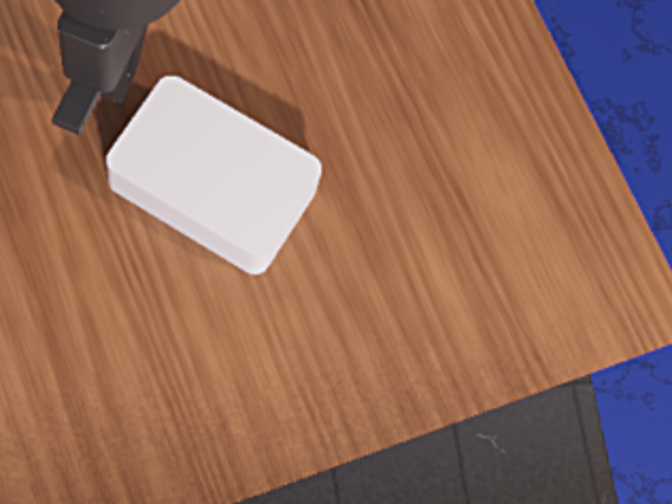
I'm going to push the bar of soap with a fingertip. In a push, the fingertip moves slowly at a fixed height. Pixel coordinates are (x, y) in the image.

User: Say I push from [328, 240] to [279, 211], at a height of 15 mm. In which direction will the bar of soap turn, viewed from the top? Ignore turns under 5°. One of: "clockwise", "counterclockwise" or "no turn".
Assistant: no turn

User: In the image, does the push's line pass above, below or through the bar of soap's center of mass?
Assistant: Through it

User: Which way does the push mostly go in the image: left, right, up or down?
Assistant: left
